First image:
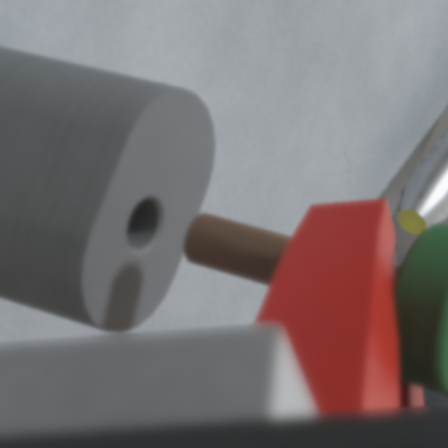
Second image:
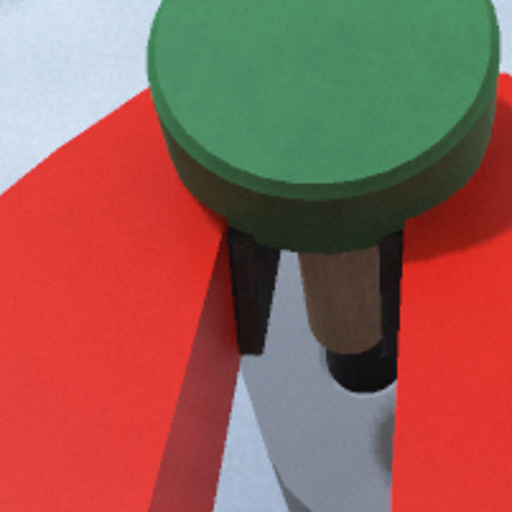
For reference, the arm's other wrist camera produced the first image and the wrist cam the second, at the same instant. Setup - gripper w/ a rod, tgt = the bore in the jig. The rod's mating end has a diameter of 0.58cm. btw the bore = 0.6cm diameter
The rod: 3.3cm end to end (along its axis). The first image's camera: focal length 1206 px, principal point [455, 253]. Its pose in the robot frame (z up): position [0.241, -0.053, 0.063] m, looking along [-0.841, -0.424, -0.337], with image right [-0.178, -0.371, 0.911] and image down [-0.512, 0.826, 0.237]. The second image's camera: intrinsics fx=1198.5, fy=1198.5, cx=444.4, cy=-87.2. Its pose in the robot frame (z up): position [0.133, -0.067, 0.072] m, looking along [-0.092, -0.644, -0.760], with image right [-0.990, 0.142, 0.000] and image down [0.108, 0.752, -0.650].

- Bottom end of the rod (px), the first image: [198, 238]
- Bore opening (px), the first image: [145, 225]
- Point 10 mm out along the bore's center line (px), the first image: [220, 246]
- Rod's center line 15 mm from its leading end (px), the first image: [318, 272]
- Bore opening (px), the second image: [366, 350]
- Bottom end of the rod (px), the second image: [349, 312]
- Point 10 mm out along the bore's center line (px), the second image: [358, 294]
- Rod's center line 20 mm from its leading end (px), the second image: [336, 168]
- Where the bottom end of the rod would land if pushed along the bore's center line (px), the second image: [356, 353]
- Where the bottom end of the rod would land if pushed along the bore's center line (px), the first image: [142, 222]
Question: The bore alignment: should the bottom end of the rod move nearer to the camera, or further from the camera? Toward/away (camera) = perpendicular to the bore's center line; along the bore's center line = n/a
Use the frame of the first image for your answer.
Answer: Further
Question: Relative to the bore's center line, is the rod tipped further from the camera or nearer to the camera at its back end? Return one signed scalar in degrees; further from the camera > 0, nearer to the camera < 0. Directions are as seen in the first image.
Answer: 1
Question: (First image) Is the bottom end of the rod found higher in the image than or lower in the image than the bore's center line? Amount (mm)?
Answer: 0.2 mm higher
